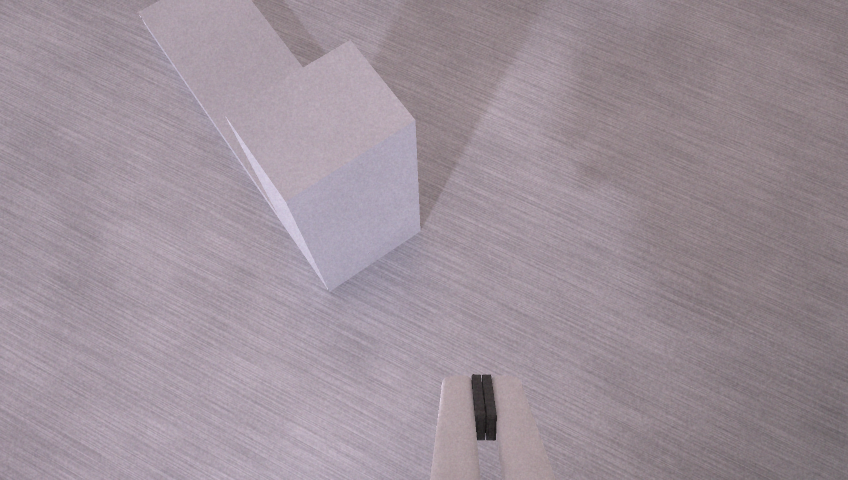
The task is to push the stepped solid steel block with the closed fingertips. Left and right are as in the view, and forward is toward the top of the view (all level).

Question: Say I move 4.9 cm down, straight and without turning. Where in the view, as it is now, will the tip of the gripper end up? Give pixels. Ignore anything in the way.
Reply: (469, 413)

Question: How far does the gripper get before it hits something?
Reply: All the way
